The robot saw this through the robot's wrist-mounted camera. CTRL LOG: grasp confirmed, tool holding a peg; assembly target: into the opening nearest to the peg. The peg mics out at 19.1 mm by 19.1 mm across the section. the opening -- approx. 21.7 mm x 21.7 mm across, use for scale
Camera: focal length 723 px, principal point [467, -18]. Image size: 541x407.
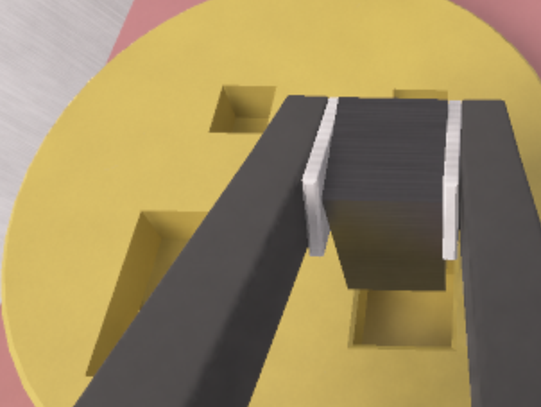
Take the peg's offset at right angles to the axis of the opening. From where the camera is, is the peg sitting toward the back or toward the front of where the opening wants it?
back
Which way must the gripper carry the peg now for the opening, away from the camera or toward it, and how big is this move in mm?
Toward the camera, 1 mm.
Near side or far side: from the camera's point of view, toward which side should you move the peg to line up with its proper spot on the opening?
Near side
